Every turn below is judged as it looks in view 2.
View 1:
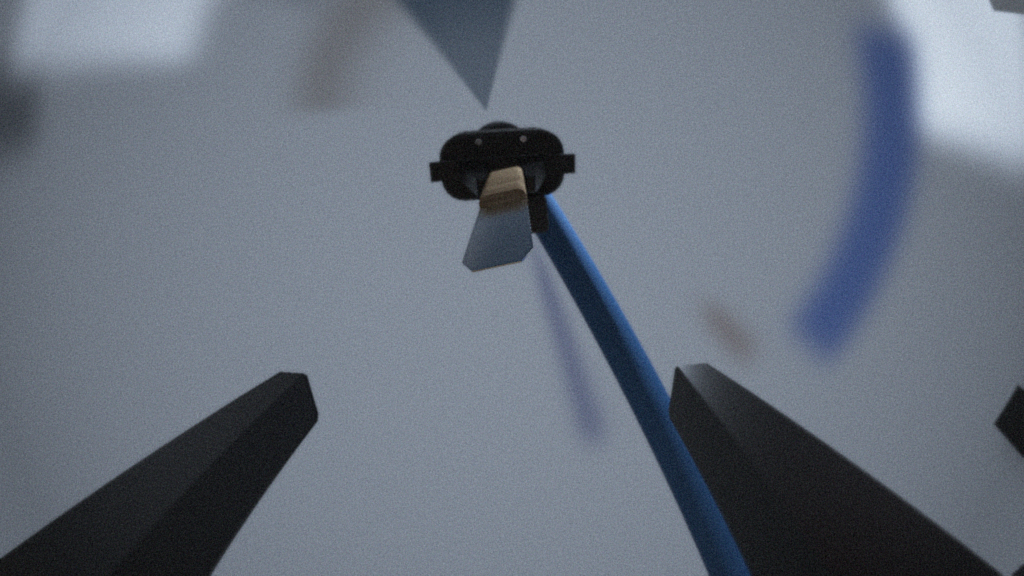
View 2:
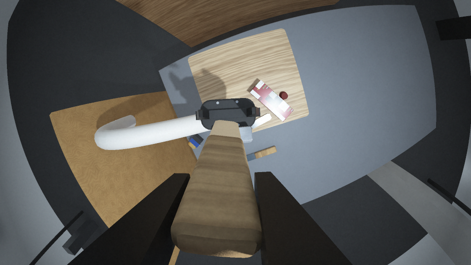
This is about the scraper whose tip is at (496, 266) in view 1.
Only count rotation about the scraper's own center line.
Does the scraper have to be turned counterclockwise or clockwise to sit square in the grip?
Counterclockwise
